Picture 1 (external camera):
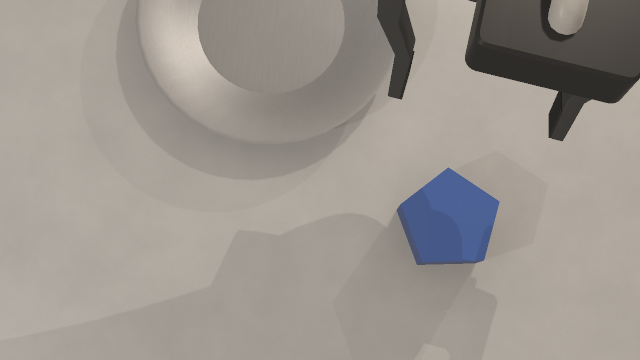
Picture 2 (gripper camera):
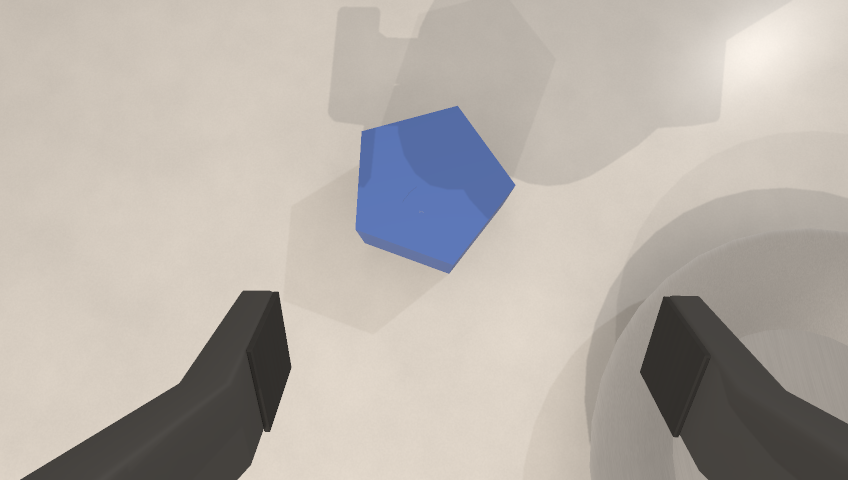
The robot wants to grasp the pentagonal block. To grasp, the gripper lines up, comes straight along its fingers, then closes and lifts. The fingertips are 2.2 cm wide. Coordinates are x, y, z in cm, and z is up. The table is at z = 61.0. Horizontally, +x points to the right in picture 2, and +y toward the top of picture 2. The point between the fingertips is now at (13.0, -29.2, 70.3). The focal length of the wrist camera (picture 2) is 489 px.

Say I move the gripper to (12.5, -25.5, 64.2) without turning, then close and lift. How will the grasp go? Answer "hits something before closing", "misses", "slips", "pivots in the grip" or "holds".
slips

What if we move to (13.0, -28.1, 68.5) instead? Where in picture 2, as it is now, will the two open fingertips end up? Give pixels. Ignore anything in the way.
(306, 287) and (615, 291)

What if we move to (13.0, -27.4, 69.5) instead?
(297, 255) and (627, 259)

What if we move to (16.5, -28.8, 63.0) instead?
(432, 317) and (652, 320)

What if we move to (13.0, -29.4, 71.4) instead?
(271, 337) and (674, 342)

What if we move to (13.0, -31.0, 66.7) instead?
(317, 392) and (598, 396)

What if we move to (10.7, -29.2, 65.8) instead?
(253, 330) and (513, 333)
